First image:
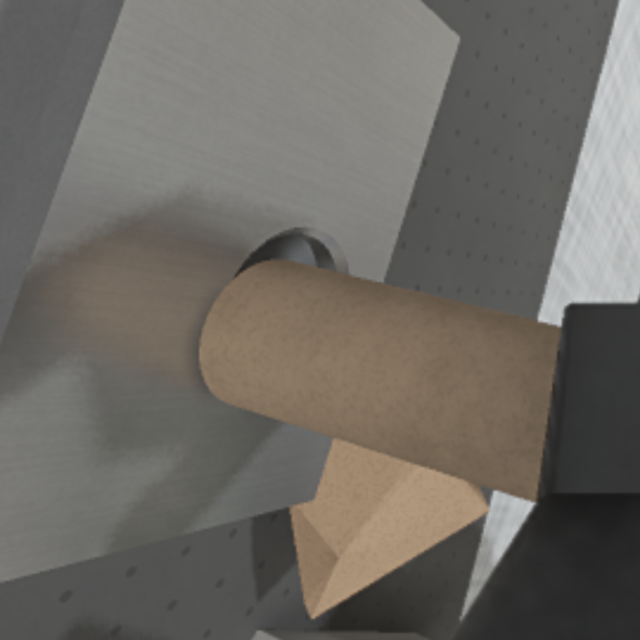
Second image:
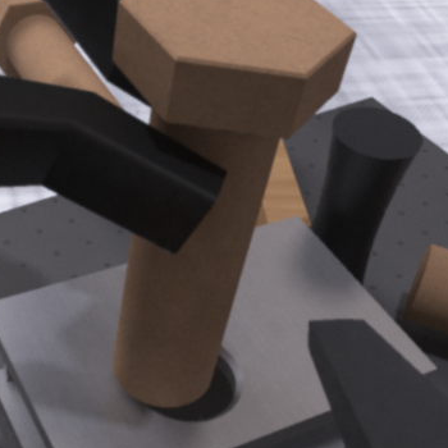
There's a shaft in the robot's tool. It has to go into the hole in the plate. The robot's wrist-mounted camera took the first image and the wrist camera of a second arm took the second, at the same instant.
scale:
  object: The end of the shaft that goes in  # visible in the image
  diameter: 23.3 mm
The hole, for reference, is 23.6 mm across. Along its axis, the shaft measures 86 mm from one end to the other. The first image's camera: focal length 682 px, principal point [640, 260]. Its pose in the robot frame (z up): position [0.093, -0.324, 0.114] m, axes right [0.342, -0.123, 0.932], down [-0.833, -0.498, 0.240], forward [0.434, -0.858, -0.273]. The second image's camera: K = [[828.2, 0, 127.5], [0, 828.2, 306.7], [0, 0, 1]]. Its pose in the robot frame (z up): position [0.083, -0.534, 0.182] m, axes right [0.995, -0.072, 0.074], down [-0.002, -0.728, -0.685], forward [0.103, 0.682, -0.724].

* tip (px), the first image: [267, 332]
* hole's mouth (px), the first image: [291, 306]
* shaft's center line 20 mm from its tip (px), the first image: [374, 362]
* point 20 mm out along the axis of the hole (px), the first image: [394, 339]
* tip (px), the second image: [162, 367]
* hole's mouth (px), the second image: [186, 376]
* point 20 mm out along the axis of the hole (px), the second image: [198, 317]
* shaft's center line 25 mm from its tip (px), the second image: [179, 290]
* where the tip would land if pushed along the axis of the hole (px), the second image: [162, 369]
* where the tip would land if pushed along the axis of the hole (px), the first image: [263, 331]

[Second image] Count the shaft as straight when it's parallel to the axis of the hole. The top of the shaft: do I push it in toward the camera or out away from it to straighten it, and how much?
In toward the camera, 2 degrees

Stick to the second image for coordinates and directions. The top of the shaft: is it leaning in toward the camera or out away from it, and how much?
Out away from the camera, 2 degrees

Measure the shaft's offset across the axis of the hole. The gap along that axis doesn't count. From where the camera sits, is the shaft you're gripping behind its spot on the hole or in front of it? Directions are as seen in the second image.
Behind

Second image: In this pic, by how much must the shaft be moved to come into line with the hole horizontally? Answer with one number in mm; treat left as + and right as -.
-5.9 mm

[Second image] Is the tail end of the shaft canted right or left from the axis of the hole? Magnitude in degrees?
2° right

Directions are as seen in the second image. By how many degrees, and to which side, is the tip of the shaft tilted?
2° to the left

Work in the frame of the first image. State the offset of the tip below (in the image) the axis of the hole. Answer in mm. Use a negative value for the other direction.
5.0
